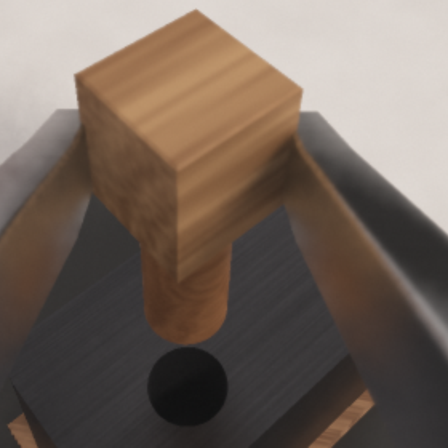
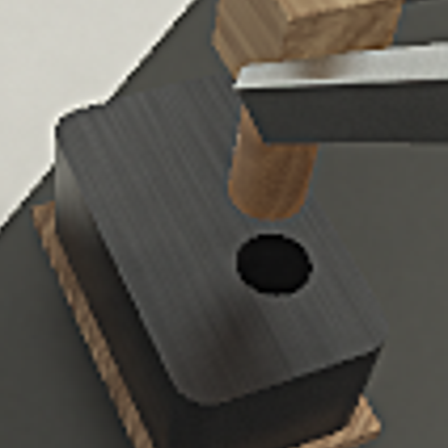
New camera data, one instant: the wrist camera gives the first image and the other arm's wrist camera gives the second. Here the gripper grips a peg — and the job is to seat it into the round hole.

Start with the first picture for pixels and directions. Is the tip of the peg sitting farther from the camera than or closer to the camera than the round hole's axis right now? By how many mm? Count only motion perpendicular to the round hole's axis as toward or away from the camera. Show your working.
The first picture: leading end at (185, 310), round hole at (187, 385)
The second picture: leading end at (265, 196), round hole at (273, 264)
Let g be the gap along the axis, d the offset away from the first picture's camera, and s the offset to the right in the first picture
s ≈ 0.4 mm
In the first picture it looks 14.4 mm out along the axis: 0.41 g + 0.91 d = 14.4
In the second picture it looks 14.1 mm out along the axis: 0.59 g + 0.01 d + 0.81 s = 14.1
Solving: g = 23.3 mm, d = 5.3 mm
Answer: 5.3 mm farther
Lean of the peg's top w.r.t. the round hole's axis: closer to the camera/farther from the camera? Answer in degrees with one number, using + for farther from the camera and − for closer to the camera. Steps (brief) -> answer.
If it were straight, the peg would be seen about 29° from end-on
It's seen about 29° from end-on
Its top leans 29 - 29 = 0°
Answer: 0
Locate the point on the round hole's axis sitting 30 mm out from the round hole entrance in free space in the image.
(183, 317)
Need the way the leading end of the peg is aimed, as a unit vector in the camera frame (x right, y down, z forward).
[0.00, 0.73, 0.69]
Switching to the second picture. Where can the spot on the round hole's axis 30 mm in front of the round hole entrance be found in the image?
(293, 184)
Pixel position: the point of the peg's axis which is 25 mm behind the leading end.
(282, 119)
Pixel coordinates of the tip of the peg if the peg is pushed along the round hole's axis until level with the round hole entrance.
(252, 257)
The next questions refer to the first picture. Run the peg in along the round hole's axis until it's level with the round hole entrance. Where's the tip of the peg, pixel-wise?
(188, 362)
